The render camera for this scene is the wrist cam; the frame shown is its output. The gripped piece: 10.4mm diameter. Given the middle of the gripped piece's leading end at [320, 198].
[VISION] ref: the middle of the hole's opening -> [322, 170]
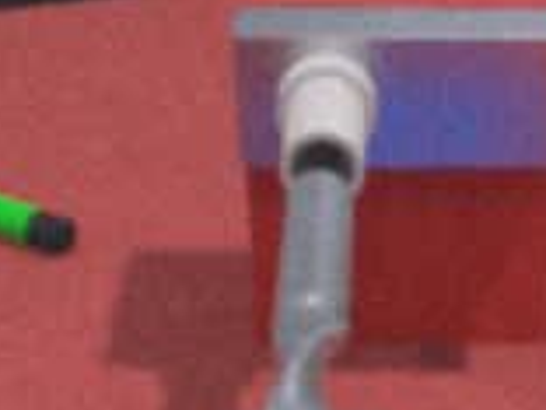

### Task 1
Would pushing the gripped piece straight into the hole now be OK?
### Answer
Yes. It's lined up and straight, so push it straight in.
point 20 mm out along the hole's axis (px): [318, 227]
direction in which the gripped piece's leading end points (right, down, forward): [-0.03, -0.56, 0.83]
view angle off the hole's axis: 25 deg
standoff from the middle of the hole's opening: 10.1 mm
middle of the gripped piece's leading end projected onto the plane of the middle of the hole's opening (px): [322, 170]
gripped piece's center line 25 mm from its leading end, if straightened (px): [314, 276]
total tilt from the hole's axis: 0 deg
